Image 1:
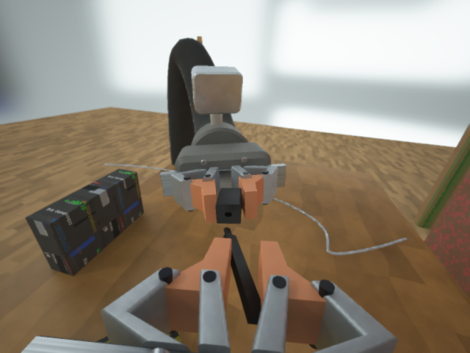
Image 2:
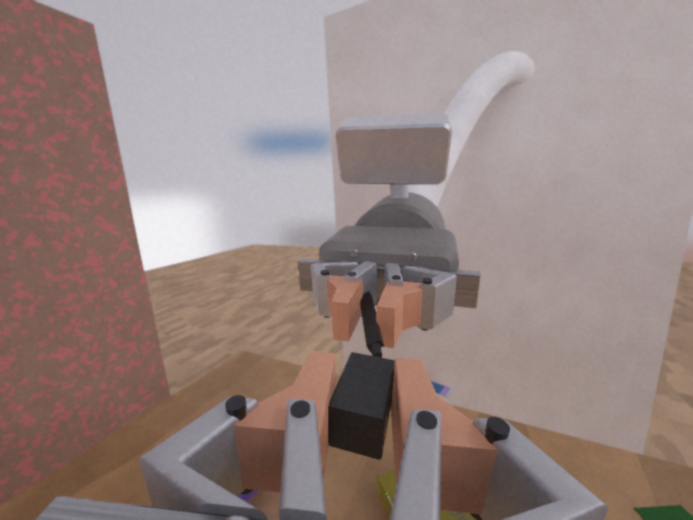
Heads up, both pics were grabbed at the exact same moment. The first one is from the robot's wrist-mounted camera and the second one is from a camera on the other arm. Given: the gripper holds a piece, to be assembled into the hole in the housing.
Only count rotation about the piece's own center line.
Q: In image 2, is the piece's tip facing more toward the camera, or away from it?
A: Toward
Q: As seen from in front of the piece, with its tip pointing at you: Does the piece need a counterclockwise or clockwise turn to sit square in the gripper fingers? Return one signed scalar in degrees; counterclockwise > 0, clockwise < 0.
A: -27
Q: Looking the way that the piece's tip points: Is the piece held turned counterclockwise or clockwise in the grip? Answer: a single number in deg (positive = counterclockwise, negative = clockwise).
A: -27
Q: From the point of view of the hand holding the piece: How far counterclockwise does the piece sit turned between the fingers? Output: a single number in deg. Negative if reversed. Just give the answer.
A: -27
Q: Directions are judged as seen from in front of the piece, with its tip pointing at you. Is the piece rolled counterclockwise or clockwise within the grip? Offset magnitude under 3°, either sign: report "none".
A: Counterclockwise
